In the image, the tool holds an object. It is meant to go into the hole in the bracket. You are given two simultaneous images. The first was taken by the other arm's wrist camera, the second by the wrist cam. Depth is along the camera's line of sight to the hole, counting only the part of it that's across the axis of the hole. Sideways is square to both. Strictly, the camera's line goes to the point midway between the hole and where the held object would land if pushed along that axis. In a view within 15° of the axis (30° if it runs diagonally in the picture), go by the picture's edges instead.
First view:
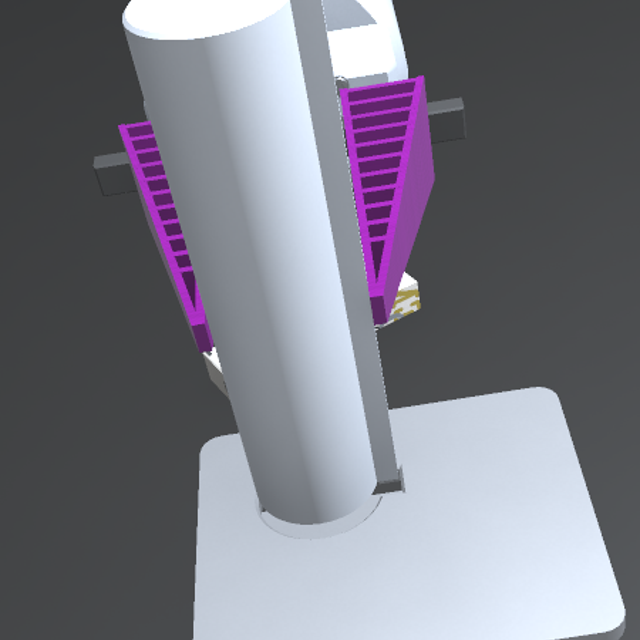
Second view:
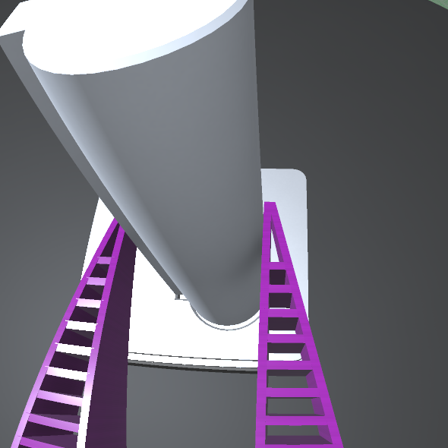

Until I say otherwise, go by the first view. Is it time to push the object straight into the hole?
Yes. It's lined up and straight, so slide it straight in.
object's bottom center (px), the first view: x=317, y=482
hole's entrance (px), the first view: x=319, y=491
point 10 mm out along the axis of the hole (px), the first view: x=312, y=460
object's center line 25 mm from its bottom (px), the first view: x=299, y=402
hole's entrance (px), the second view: x=228, y=289
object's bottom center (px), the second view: x=227, y=287
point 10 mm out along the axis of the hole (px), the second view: x=225, y=281
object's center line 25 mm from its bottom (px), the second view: x=218, y=263
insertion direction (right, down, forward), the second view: [-0.02, 0.43, 0.90]
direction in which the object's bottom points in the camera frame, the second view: [-0.02, 0.43, 0.90]
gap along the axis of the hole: 3 mm
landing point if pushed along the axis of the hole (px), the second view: x=228, y=289
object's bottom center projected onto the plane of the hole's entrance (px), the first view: x=319, y=491
